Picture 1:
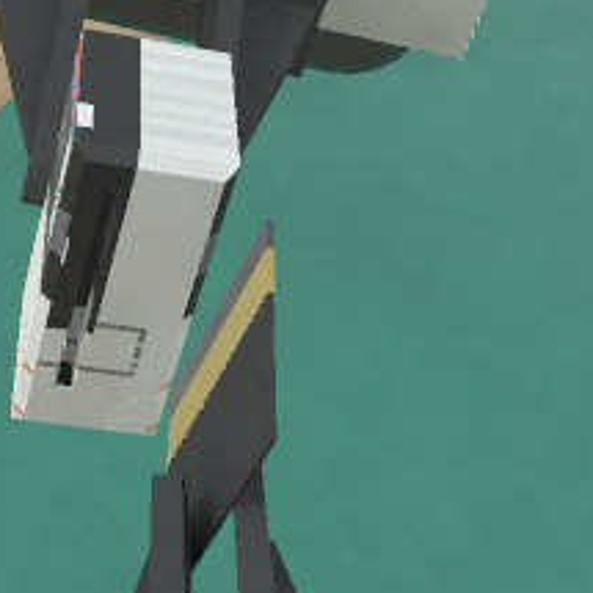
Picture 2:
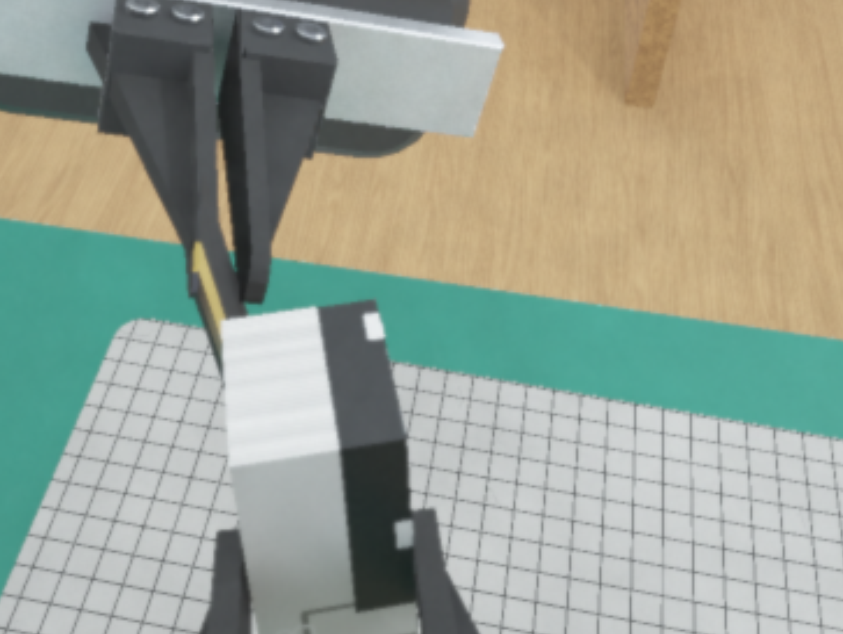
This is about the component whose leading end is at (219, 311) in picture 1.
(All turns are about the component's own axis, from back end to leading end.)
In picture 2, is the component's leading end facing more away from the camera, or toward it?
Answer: Toward
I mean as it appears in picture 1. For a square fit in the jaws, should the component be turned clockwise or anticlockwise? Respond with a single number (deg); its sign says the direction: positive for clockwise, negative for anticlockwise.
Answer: -25
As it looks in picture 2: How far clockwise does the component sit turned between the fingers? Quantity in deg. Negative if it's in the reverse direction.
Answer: -25
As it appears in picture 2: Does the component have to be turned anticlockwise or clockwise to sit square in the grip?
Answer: Clockwise
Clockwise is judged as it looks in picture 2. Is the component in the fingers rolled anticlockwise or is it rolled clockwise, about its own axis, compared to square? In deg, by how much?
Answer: 25° anticlockwise
